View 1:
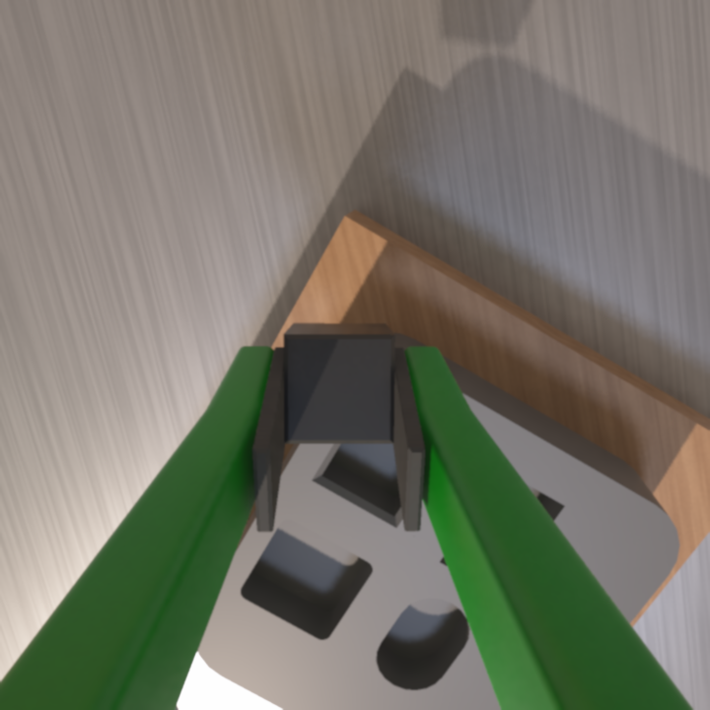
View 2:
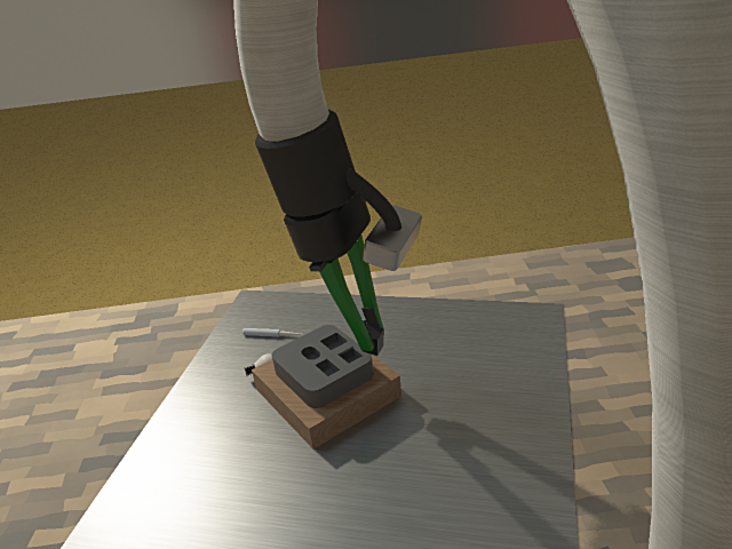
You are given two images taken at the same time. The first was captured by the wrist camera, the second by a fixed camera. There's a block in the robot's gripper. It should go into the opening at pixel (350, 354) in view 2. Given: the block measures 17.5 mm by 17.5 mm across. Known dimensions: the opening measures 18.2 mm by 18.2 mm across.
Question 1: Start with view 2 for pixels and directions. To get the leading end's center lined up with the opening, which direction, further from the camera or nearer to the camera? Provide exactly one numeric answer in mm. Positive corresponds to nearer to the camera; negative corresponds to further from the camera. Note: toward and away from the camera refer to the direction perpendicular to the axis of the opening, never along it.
-4.4
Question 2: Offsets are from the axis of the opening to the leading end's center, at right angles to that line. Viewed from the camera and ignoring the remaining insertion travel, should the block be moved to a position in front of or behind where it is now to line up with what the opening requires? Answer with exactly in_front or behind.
behind
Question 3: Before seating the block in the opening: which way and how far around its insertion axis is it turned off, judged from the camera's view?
counterclockwise 30°
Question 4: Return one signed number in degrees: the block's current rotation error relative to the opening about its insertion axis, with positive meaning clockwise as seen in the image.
-30
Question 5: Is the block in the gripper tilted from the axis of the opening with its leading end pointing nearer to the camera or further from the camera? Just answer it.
Further
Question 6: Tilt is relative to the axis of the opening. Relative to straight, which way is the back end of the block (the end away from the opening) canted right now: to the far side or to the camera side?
Camera side
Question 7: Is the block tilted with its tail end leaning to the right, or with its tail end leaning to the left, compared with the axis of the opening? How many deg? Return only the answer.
4° right
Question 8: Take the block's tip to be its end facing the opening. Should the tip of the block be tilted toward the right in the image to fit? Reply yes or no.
yes
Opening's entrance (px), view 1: [379, 465]
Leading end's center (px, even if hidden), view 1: [339, 368]
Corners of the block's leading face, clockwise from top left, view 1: [297, 326], [381, 326], [380, 409], [297, 409]
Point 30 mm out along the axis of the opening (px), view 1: [370, 536]
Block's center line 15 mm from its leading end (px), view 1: [339, 380]
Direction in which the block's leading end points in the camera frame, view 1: [-0.03, -0.12, 0.99]
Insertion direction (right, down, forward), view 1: [0.07, -0.25, 0.97]
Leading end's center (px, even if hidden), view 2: [373, 348]
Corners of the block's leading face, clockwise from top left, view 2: [368, 341], [383, 345], [377, 356], [362, 351]
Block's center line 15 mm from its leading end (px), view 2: [372, 338]
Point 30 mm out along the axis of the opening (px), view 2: [347, 331]
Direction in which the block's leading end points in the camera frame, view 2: [0.02, 0.77, 0.64]
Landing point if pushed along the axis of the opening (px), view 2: [373, 354]
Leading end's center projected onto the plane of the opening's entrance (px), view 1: [343, 358]
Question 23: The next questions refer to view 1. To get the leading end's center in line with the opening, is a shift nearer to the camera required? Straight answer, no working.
No
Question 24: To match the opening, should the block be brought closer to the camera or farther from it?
Farther
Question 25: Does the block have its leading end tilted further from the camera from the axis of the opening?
Yes
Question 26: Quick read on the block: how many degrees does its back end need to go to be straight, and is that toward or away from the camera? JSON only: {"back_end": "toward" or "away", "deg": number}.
{"back_end": "away", "deg": 9}
